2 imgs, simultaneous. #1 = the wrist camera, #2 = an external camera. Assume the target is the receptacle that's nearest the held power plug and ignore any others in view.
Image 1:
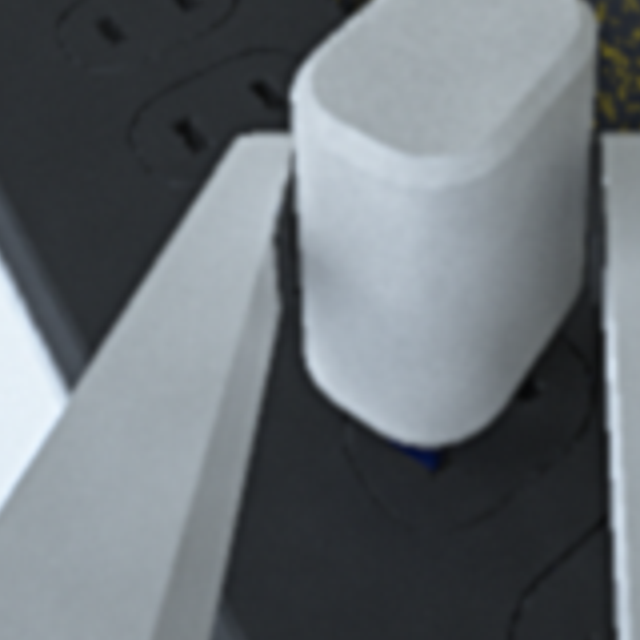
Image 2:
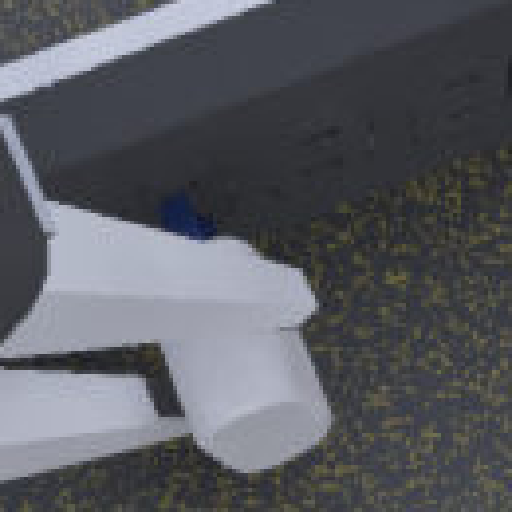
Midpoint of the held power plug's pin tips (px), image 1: (448, 406)
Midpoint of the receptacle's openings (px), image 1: (470, 406)
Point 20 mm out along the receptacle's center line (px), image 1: (462, 276)
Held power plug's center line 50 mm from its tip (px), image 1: (450, 59)
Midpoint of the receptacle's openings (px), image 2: (179, 208)
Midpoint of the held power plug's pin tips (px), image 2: (183, 209)
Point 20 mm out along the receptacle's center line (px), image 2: (216, 289)
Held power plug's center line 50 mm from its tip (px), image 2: (264, 428)
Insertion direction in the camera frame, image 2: [-0.40, -0.76, 0.51]
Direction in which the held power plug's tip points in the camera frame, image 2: [-0.34, -0.80, 0.50]
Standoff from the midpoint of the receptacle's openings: 2.2 mm
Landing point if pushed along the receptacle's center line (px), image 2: (179, 201)
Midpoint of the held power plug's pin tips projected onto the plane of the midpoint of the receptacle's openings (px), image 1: (449, 420)

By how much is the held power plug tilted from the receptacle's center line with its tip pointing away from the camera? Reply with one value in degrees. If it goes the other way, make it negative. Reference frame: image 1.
2

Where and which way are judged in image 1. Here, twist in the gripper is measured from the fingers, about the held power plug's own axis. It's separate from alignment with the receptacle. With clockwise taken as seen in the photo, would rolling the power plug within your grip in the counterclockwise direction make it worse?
No

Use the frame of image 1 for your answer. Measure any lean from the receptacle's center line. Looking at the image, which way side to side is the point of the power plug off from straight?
Left

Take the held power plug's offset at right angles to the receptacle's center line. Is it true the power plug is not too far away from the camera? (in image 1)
Yes

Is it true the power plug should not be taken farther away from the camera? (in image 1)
No

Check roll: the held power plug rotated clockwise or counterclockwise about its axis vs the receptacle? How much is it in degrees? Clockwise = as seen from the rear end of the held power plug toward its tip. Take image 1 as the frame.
Counterclockwise, 19°

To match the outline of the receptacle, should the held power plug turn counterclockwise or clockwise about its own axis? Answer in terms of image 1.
Clockwise
